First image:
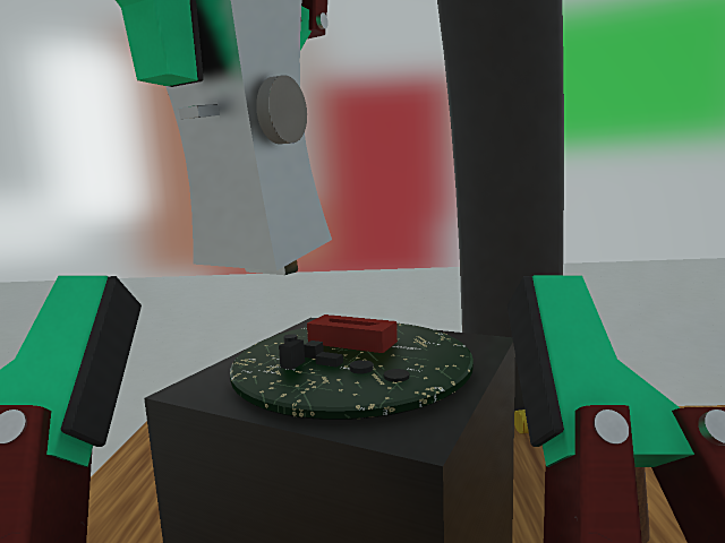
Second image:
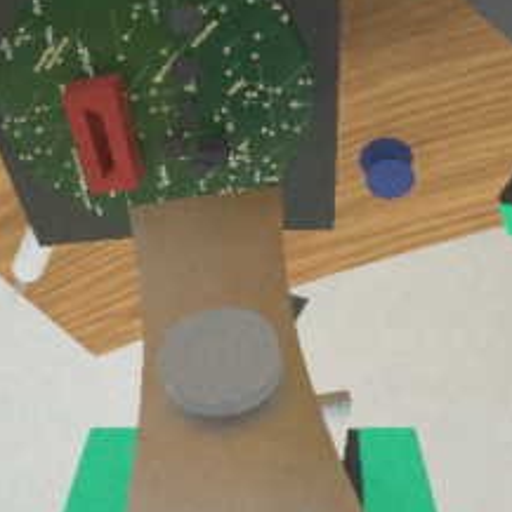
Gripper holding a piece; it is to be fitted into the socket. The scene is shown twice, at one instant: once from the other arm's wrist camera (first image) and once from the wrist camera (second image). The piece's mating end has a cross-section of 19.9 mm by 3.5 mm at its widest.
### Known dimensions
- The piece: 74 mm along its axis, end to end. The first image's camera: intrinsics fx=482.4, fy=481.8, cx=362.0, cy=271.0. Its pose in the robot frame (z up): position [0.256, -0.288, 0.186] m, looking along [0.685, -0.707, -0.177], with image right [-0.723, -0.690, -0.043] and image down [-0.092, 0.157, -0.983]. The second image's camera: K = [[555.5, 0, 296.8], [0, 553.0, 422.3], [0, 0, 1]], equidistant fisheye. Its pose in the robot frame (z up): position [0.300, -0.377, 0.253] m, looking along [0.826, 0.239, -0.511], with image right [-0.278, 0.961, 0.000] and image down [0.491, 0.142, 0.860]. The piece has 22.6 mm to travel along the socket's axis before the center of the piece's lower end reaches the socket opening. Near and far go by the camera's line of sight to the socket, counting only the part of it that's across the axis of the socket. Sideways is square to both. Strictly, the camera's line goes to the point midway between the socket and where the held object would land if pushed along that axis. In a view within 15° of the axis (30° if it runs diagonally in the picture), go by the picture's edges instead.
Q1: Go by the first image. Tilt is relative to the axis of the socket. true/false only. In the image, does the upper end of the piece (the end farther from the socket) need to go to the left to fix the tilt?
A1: false

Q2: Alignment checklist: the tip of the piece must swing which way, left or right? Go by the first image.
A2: left

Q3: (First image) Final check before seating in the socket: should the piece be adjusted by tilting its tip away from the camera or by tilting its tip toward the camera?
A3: It should be adjusted by tilting its tip 8.5° toward the camera.

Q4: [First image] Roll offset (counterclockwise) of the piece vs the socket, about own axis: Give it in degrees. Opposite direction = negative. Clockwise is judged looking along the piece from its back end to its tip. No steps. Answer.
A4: -1.0

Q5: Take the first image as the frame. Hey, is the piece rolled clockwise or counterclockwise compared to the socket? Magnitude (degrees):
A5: Clockwise, 1.0°

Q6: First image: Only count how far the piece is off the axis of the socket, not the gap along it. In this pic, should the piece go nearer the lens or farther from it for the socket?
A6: Farther

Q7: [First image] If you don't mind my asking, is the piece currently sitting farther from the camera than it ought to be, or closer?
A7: closer

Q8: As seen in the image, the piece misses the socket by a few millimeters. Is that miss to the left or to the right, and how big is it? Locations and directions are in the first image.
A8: To the left, 26 mm

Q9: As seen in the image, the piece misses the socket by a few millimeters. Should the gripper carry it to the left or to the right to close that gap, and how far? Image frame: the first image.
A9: To the right, 26 mm

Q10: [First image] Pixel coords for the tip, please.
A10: (268, 271)

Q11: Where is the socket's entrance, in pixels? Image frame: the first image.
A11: (351, 322)

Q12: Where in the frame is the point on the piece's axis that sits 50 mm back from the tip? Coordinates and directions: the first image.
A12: (238, 100)

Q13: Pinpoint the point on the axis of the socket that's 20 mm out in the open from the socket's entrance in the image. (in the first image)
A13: (348, 266)

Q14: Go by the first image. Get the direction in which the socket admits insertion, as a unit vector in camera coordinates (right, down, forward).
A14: [0.04, 0.98, 0.18]

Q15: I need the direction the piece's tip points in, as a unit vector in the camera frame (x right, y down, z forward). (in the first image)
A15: [0.10, 0.94, 0.33]

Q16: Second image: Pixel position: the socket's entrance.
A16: (101, 143)

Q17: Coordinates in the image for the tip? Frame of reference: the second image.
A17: (211, 235)

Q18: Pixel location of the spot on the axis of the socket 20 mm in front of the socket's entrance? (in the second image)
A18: (77, 191)

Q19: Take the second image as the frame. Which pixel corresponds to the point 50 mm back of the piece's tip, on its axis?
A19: (233, 435)

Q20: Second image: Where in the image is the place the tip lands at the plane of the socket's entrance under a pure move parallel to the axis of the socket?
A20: (221, 177)

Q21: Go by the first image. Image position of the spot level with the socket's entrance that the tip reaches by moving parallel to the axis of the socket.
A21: (274, 342)

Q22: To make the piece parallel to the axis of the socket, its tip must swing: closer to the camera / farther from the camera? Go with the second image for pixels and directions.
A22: Closer

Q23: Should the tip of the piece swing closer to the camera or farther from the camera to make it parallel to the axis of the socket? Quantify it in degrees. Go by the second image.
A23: Closer, 5.0°
